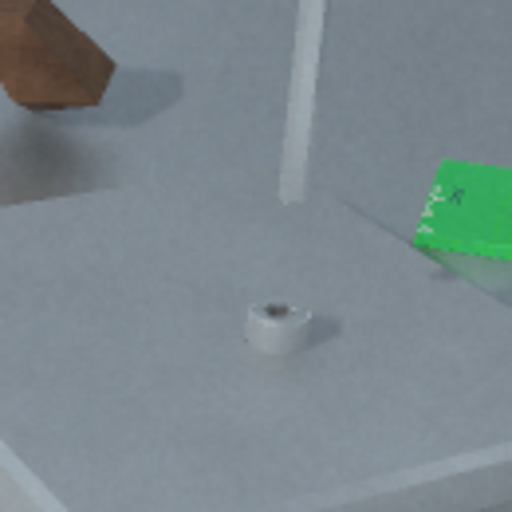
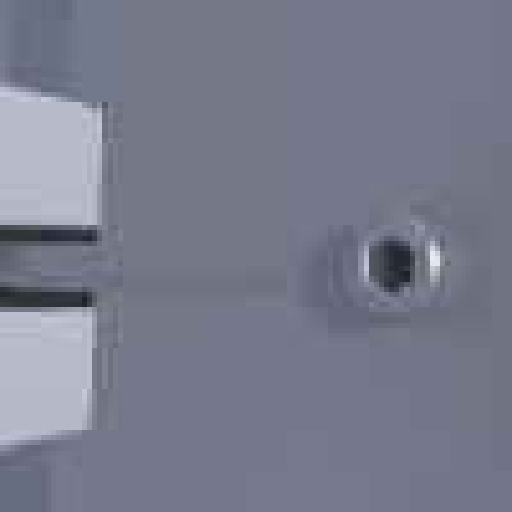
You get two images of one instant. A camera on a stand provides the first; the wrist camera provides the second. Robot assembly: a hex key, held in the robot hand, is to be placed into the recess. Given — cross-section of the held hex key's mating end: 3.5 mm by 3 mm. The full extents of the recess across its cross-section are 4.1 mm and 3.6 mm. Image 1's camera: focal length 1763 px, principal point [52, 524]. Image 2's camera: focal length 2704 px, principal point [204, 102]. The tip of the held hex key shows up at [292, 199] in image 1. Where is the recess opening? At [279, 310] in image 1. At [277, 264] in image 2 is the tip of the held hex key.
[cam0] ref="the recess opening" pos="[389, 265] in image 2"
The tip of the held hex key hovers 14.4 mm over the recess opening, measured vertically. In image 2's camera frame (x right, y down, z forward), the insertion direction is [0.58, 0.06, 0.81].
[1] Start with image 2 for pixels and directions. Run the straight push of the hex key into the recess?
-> Yes. It's lined up and straight, so guide it straight in.
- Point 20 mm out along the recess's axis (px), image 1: [298, 153]
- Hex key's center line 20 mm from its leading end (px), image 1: [312, 30]
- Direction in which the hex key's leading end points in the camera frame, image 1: [-0.03, 0.84, 0.54]
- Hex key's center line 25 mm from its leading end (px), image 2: [41, 261]
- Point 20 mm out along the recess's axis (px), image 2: [228, 263]
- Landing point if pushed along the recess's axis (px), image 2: [389, 265]
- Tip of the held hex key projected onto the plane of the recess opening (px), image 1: [279, 310]
